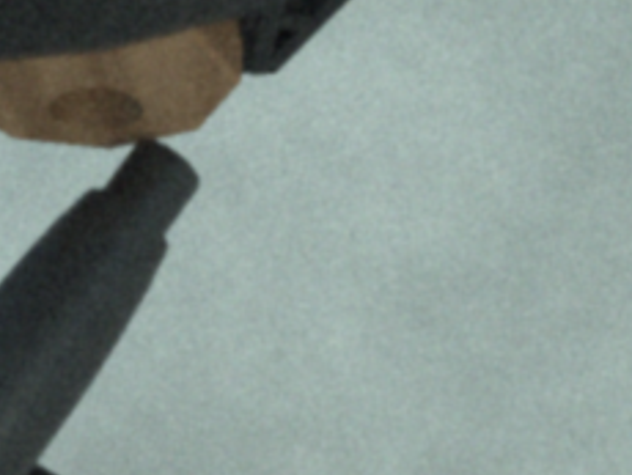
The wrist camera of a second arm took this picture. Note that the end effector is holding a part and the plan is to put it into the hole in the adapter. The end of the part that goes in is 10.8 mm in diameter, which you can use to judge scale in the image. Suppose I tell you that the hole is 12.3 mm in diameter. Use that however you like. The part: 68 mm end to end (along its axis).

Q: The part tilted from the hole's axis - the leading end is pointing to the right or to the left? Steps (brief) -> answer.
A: Leading end at [169, 163]
30 mm back along its center line: [43, 336]
If it were straight, that would be at [171, 377]
The difference has a component of 127.5 px to the left
At about 7.44 px/mm, that's 127.5 / 7.44 = 17.1 mm
Its back end leans asin(17.1 / 30) = 35° that way, so its leading end points to the right
Answer: Right
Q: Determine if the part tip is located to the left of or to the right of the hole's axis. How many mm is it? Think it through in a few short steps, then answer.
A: Leading end at [169, 163], hole at [96, 109]
Gap along the axis ≈ 3.8 mm
Pushed straight in, it lands at [169, 138]
Its miss has a component of 73.0 px to the right
Scale that way ≈ 7.43 px/mm
Offset = 73.0 / 7.43 = 9.8 mm
Answer: Right, 9.8 mm
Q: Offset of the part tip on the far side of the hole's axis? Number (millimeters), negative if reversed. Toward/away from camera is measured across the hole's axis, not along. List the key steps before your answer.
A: Leading end at [169, 163], hole at [96, 109]
Gap along the axis ≈ 3.8 mm
Pushed straight in, it lands at [169, 138]
Its miss has a component of 28.1 px further from the camera
Scale that way ≈ 3.11 px/mm
Offset = 28.1 / 3.11 = 9.0 mm
Answer: 9.0
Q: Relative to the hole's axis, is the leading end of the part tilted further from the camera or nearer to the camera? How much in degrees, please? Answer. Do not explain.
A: Further, 3 deg
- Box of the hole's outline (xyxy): [48, 87, 143, 129]
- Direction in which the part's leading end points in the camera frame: [0.57, -0.81, 0.15]
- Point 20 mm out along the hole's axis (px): [95, 261]
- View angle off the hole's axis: 65 deg
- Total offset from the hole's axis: 13.4 mm
